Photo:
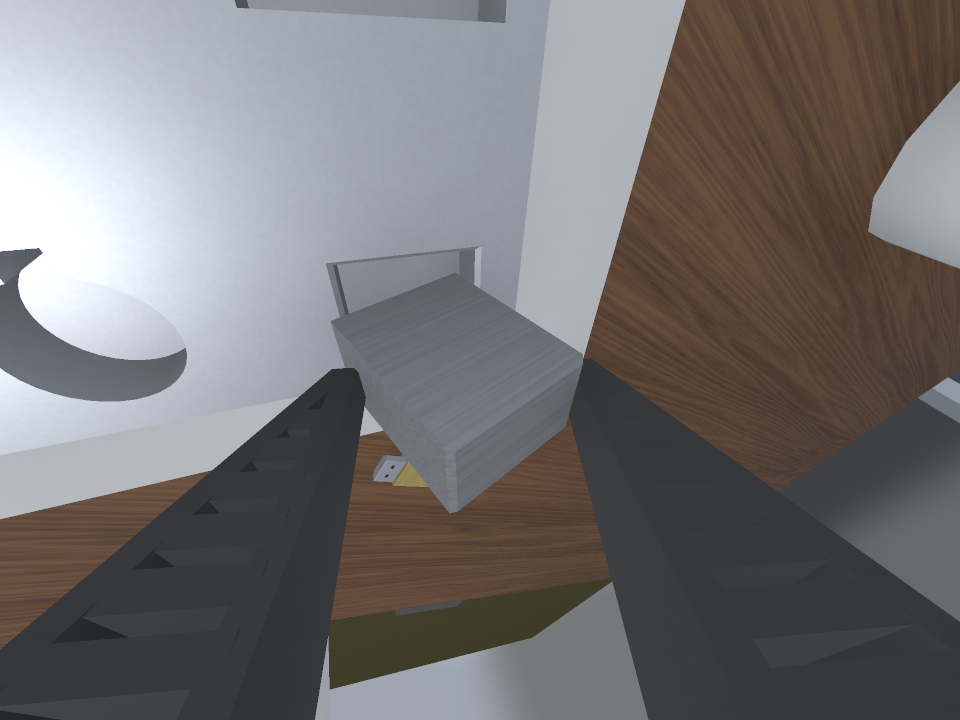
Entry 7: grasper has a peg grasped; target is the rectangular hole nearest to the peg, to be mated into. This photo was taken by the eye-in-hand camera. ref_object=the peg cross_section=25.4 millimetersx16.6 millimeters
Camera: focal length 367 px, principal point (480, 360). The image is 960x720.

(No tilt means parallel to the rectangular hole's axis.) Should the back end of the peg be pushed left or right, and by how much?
Left, 21°
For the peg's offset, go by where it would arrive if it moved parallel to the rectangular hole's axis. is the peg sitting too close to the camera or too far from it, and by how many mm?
too far from the camera, 3 mm
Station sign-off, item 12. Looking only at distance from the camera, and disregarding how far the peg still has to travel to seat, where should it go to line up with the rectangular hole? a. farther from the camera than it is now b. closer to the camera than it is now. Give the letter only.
b
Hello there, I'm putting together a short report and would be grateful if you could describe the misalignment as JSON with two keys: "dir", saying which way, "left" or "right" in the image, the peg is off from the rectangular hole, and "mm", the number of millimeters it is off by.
{"dir": "left", "mm": 4}
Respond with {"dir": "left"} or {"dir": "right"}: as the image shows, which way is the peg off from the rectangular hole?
{"dir": "left"}
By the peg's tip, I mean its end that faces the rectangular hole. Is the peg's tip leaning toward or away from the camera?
It's leaning toward the camera.
